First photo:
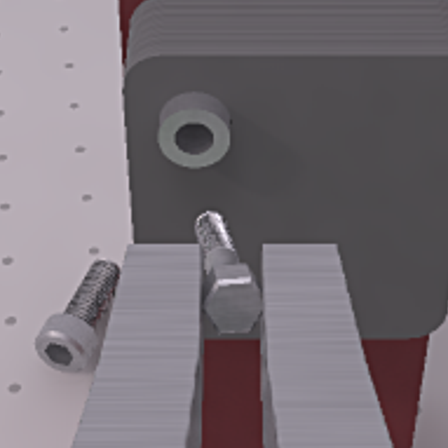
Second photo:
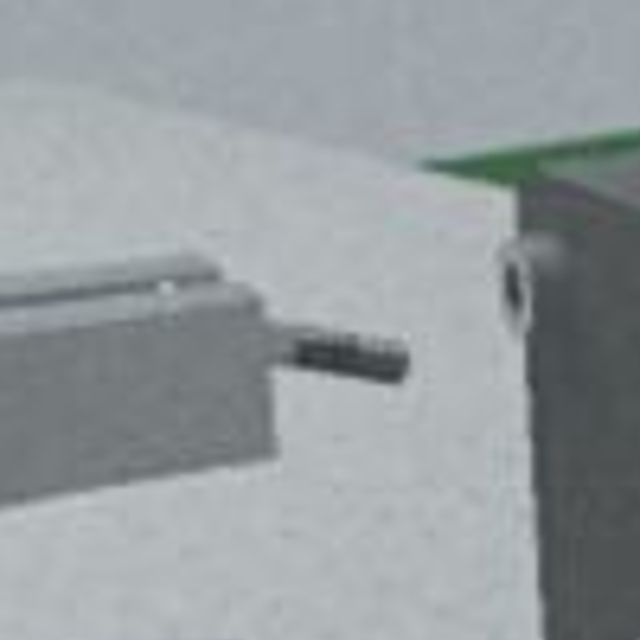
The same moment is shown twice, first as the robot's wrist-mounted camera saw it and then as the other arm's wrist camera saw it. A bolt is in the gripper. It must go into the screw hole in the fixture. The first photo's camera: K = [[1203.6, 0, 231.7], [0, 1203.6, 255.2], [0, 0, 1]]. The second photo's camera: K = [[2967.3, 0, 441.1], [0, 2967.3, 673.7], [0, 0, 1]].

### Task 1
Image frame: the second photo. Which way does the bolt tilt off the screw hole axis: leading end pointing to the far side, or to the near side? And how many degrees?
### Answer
Far side, 12°
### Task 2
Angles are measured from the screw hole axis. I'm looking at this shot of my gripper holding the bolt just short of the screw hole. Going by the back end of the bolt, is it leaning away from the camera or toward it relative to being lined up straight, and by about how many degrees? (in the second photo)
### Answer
Toward the camera, 12°
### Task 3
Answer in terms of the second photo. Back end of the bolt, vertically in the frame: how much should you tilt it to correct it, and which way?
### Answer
16°, down
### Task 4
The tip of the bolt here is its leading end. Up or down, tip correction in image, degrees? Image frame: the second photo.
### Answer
Up 16°
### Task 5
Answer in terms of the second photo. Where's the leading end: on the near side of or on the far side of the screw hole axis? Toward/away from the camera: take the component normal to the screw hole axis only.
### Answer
Near side
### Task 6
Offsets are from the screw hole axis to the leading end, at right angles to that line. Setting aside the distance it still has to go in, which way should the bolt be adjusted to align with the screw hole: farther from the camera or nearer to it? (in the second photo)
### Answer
Farther
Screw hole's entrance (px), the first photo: (194, 138)
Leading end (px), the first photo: (210, 226)
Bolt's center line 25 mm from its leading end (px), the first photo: (231, 296)
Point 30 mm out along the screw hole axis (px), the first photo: (189, 267)
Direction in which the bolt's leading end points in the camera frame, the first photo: [-0.13, -0.40, 0.91]
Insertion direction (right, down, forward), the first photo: [0.00, -0.67, 0.75]
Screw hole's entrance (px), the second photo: (513, 289)
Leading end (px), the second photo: (401, 364)
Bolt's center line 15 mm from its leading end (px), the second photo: (276, 342)
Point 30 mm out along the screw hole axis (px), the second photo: (250, 325)
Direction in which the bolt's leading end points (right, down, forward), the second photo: [0.87, 0.10, 0.47]
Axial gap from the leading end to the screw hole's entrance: 14.3 mm
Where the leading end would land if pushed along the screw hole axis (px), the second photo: (525, 347)
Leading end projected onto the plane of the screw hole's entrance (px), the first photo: (211, 168)
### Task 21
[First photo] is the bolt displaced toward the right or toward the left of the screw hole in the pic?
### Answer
toward the right
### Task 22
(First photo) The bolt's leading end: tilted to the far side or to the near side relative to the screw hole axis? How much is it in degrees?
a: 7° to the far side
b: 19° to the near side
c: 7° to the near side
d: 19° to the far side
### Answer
d
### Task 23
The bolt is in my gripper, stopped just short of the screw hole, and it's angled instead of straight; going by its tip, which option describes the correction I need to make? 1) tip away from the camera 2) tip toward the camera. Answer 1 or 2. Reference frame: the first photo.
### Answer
2
